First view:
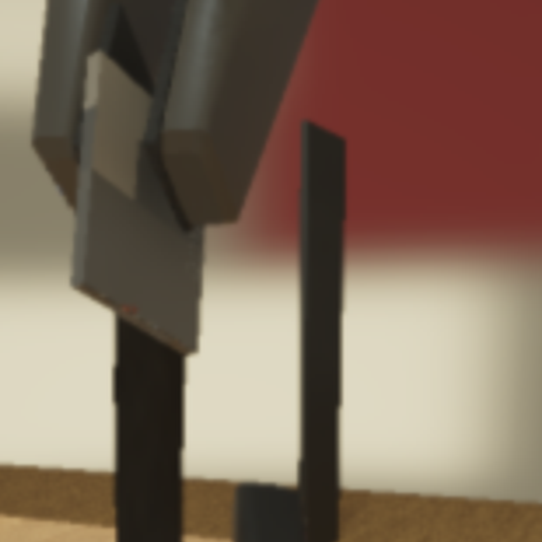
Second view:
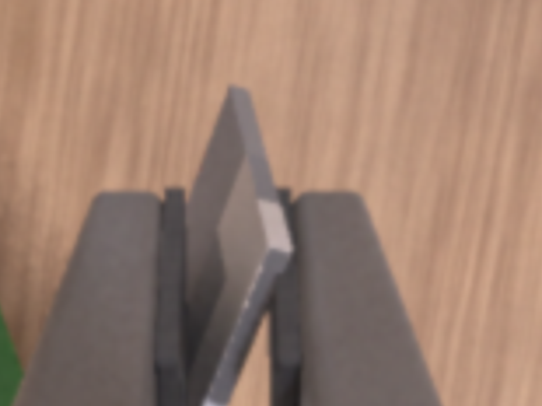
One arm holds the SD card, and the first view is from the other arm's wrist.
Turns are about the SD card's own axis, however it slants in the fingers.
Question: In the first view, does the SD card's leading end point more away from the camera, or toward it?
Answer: toward

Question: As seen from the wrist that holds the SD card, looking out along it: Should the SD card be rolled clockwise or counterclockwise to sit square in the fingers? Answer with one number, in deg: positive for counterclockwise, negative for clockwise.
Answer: 19
